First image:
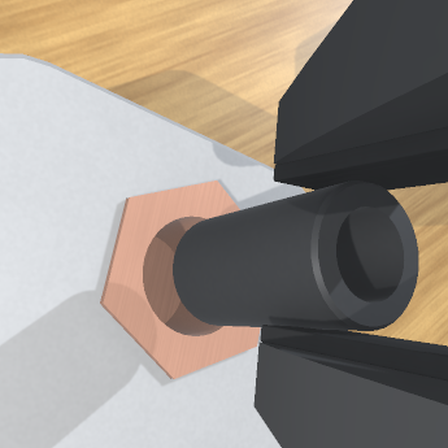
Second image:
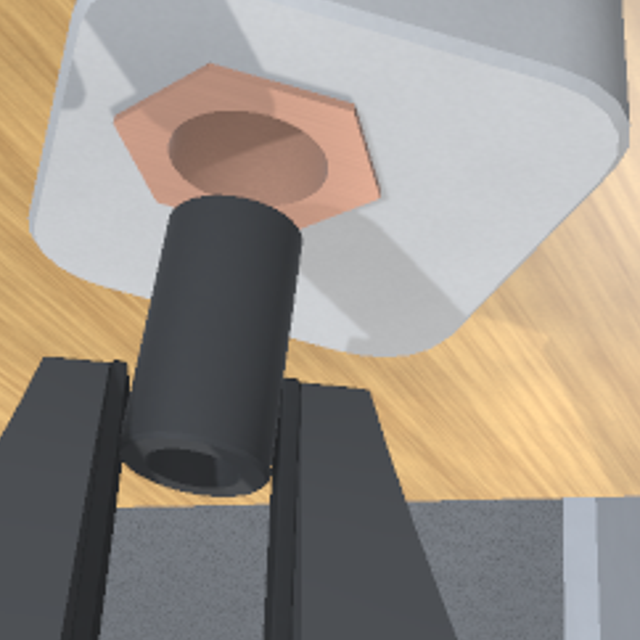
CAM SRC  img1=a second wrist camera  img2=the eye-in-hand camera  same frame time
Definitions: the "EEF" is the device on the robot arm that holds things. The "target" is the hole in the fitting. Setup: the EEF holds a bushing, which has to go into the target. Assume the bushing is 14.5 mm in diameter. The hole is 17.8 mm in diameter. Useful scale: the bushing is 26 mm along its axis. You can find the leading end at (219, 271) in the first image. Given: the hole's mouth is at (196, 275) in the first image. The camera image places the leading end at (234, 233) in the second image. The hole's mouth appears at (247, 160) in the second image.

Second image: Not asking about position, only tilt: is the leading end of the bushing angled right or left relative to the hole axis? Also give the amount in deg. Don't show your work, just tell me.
0°
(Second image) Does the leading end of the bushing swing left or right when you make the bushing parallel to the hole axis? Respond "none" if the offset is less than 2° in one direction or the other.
none
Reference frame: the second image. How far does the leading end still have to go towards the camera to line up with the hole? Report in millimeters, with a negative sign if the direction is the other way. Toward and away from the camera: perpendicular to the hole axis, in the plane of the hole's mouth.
+1.5
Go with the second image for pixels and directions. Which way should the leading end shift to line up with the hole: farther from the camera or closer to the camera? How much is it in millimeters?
1.5 mm closer
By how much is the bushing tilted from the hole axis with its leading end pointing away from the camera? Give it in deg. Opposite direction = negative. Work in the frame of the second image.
0
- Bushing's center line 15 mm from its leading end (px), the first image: (294, 263)
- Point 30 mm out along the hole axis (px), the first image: (347, 259)
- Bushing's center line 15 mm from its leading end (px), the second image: (211, 361)
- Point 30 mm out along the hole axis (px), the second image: (200, 416)
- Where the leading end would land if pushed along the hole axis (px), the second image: (246, 168)
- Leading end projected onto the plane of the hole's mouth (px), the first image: (187, 275)
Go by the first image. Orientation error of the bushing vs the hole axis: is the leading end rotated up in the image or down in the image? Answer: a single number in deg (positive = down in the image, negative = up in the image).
0
